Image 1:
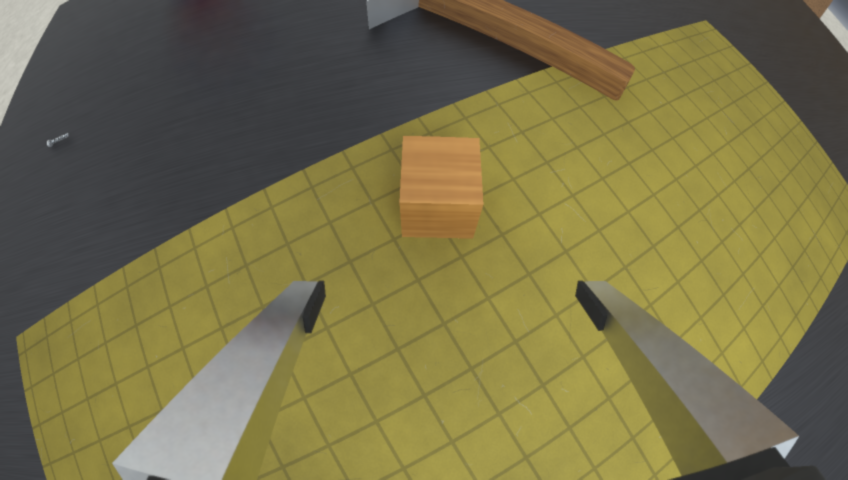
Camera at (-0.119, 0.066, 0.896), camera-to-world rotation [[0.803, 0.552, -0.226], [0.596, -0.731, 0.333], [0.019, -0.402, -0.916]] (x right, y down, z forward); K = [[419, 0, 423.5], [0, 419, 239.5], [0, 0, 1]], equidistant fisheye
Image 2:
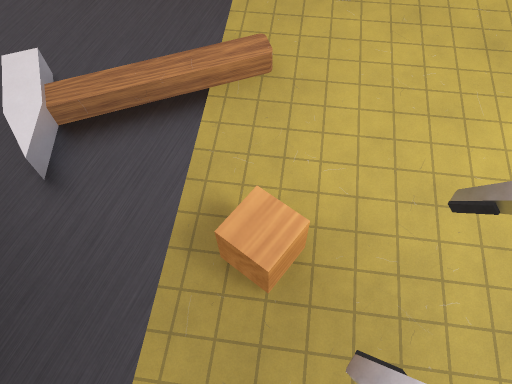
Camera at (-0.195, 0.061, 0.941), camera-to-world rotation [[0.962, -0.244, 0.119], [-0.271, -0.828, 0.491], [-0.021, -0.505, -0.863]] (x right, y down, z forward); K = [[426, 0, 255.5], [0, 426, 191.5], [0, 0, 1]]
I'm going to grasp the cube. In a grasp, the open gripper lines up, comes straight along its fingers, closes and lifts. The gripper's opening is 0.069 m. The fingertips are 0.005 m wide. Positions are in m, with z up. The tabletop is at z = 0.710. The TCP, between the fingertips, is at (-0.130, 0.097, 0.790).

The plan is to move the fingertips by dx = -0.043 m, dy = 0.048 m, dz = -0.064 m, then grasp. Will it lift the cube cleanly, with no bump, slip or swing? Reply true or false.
true

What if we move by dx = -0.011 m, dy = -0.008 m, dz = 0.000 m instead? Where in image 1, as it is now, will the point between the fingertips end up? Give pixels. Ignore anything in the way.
(404, 289)

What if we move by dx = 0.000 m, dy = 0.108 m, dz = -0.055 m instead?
(567, 151)
